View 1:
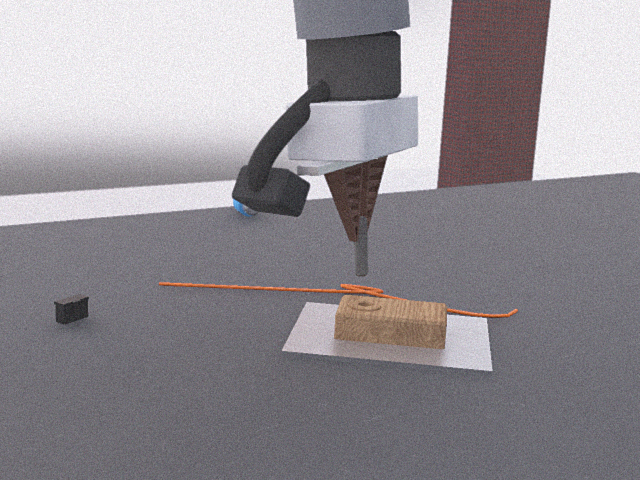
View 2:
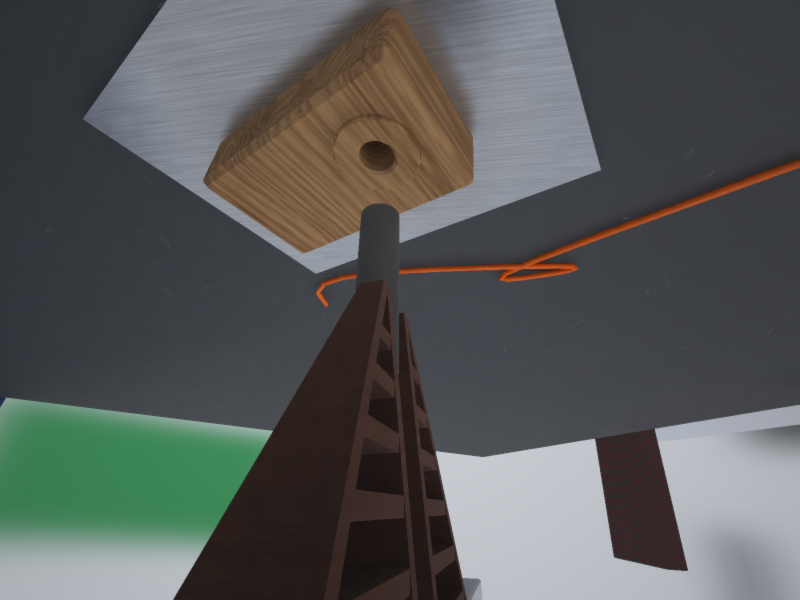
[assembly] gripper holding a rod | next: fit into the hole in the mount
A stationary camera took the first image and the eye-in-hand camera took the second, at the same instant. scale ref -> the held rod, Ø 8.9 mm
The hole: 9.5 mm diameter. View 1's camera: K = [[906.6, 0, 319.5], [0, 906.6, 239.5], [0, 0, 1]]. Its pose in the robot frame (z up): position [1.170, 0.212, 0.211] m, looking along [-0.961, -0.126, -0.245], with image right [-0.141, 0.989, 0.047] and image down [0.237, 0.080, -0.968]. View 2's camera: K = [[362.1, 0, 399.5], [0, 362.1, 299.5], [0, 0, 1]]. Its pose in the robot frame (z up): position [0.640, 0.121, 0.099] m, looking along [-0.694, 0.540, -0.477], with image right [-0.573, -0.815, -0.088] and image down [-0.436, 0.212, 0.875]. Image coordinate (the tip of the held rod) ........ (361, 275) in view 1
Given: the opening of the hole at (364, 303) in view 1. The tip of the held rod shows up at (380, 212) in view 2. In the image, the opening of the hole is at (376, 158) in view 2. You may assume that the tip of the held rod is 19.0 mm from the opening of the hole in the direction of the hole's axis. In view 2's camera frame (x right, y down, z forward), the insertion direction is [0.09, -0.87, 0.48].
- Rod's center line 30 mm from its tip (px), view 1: (360, 231)
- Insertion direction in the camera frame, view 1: [-0.05, 0.97, 0.25]
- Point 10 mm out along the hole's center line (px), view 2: (371, 186)
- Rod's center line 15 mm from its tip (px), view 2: (378, 265)
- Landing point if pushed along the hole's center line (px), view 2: (389, 156)
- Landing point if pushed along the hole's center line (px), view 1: (360, 302)

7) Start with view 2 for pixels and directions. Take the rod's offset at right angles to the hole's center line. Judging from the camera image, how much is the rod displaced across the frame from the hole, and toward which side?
3.1 mm toward the right

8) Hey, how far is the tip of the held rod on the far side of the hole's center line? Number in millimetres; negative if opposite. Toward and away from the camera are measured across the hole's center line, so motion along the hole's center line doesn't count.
-1.5

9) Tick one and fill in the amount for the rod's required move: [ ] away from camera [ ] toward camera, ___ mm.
Away from camera, 1.5 mm

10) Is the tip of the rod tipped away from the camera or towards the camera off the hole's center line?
Away

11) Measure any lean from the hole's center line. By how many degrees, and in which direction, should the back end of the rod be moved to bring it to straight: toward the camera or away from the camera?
2.3°, away from the camera

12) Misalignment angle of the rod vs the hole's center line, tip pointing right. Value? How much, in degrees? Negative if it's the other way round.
-4.6

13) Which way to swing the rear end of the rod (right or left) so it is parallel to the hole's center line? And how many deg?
Left, 4.6°

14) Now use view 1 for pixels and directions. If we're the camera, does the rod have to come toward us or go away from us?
toward us
